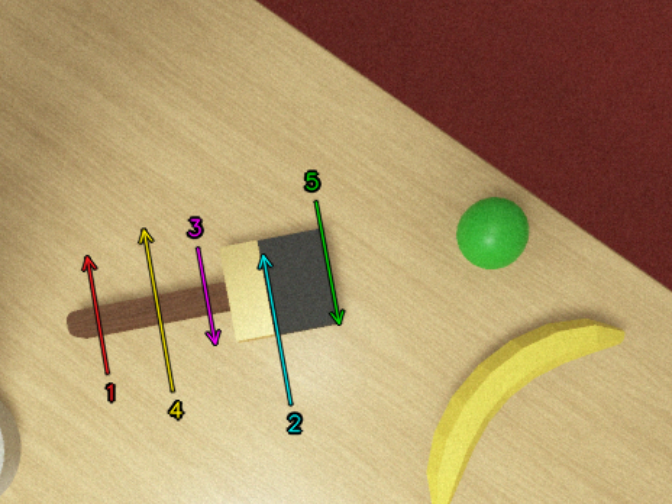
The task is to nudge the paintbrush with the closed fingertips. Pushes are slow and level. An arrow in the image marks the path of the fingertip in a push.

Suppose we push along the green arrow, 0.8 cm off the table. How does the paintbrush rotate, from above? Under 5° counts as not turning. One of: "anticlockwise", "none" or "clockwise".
clockwise
